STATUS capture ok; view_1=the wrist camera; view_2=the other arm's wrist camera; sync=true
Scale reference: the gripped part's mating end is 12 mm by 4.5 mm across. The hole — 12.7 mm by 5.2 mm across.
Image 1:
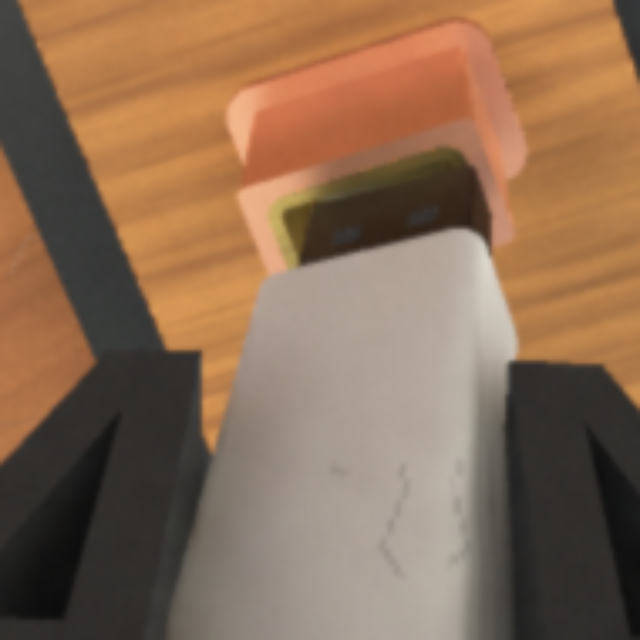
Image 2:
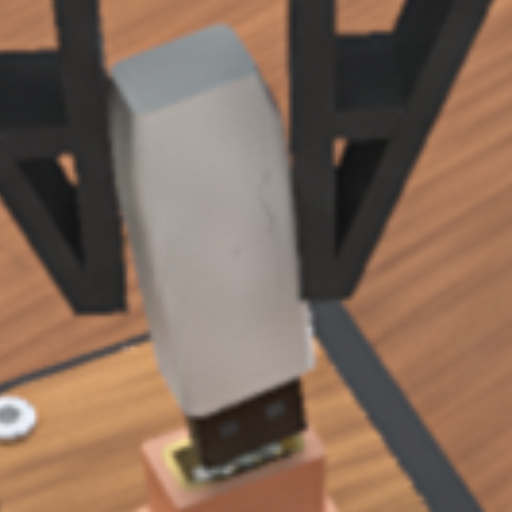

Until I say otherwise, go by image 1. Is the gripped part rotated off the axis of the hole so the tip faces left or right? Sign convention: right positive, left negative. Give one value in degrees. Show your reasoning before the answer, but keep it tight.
Tip at (401, 211)
30 mm back along its center line: (359, 509)
If it were straight, that would be at (408, 491)
The difference has a component of 49.0 px left
At about 19.42 px/mm, that's 49.0 / 19.42 = 2.5 mm
Its tail end leans asin(2.5 / 30) = 5° that way, so its tip points right
Answer: 5
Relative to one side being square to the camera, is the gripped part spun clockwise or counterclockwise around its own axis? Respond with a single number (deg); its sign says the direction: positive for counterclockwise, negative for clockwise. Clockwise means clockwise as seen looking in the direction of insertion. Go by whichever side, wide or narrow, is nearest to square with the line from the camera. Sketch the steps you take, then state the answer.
Across its tip, its midline runs from (320, 231) to (484, 190)
Square to the camera, that would run from (316, 198) to (487, 224)
So it's rolled about 25° counterclockwise
Answer: 25
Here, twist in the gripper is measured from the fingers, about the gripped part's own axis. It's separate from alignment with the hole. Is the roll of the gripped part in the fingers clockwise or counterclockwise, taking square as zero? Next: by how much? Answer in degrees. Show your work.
Across its tip, its midline runs from (320, 231) to (484, 190)
Square in the fingers, that would run from (316, 204) to (488, 217)
So it's rolled about 20° counterclockwise
Answer: Counterclockwise, 20°
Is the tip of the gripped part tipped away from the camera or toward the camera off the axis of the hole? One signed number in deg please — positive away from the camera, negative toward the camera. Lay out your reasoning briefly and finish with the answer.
If it were straight, the gripped part would be seen about 28° from end-on
It's seen about 30° from end-on
Its tail end leans 30 - 28 = 2° away from the camera, so its tip points toward the camera
Answer: -2
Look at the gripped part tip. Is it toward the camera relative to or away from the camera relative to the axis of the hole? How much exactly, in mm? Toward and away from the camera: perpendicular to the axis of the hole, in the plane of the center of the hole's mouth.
Toward, 0.7 mm
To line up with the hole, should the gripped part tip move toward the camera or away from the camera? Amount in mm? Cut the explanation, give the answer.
Away, 0.7 mm
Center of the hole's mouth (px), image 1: (376, 215)
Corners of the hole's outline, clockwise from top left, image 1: (279, 210), (450, 156), (474, 220), (304, 273)
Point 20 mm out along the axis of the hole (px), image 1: (375, 382)
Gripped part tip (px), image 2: (249, 438)
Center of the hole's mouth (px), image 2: (234, 449)
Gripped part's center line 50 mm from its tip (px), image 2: (186, 86)
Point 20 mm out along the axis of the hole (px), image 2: (226, 317)
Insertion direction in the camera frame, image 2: [-0.02, 0.60, 0.80]
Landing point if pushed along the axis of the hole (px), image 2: (249, 442)
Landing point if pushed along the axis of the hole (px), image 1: (401, 206)
